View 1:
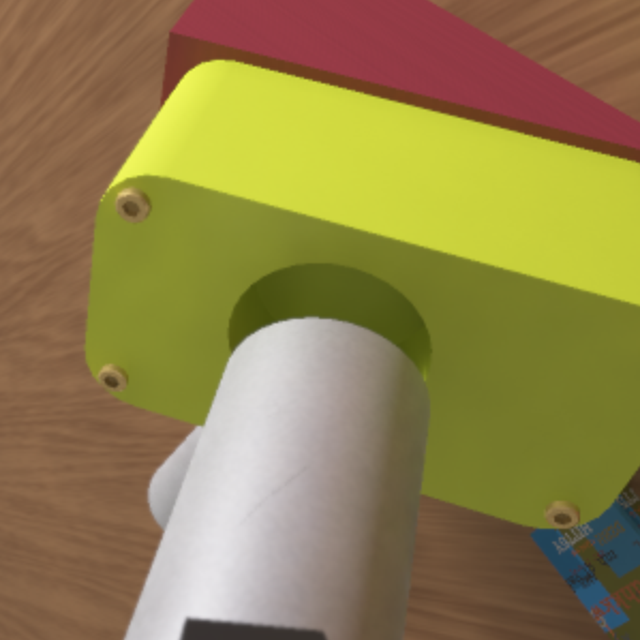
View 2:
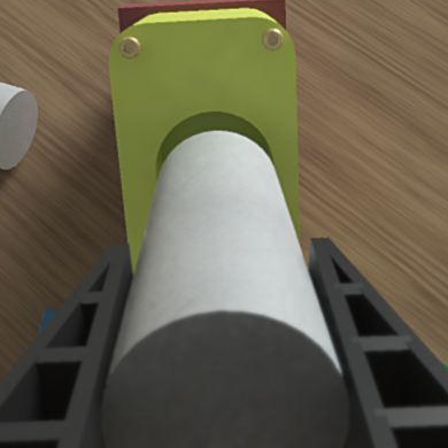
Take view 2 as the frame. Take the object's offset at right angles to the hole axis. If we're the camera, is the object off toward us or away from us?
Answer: away from us

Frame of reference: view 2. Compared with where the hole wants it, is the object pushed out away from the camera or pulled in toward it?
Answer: Pushed out

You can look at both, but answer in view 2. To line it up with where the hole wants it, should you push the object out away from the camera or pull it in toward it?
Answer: Pull in
